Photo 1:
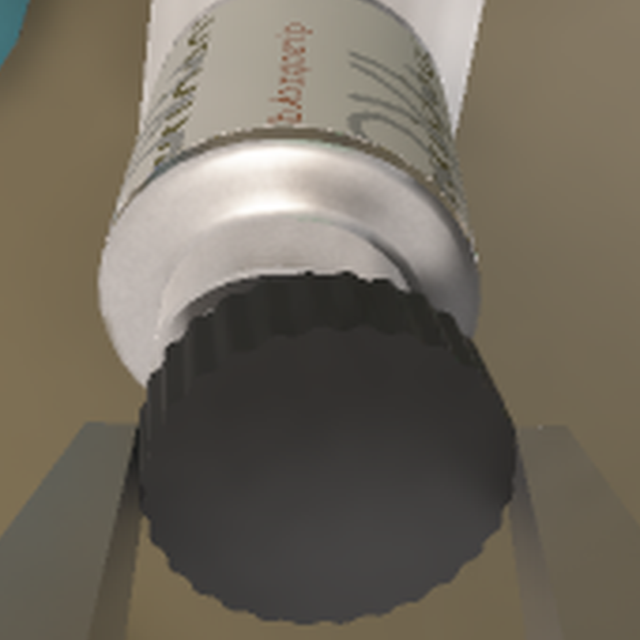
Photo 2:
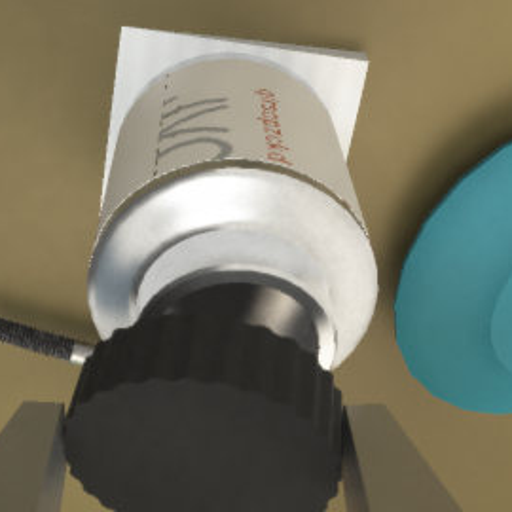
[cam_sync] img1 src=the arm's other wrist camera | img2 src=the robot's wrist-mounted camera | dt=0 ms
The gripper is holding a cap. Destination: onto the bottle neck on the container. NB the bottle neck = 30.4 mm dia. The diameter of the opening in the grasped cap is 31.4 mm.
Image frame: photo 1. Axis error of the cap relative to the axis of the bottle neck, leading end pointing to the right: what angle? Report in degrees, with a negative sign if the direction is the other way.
-7

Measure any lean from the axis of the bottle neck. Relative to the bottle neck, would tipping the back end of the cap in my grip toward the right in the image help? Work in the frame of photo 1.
No
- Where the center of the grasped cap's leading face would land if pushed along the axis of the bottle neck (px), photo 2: [209, 361]
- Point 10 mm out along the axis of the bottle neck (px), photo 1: [282, 439]
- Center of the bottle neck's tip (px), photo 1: [285, 379]
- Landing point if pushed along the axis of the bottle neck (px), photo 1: [318, 366]
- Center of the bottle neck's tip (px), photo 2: [235, 351]
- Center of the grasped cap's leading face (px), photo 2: [210, 406]

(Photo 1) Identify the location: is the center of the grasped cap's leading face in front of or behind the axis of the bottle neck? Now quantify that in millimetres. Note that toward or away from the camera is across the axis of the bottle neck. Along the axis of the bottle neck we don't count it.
In front, 2 mm

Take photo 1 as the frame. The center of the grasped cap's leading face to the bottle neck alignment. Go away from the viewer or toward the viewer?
Away
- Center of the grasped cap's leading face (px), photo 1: [317, 426]

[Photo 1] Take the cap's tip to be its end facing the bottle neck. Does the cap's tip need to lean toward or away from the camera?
It needs to lean toward the camera.

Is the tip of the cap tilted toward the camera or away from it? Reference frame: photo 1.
away
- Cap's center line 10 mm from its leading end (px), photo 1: [330, 482]
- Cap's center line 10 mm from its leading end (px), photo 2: [200, 463]

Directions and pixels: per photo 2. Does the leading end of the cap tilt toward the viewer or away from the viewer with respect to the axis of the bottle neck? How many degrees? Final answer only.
Toward, 8 degrees

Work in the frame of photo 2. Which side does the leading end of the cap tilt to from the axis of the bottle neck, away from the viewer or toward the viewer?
Toward
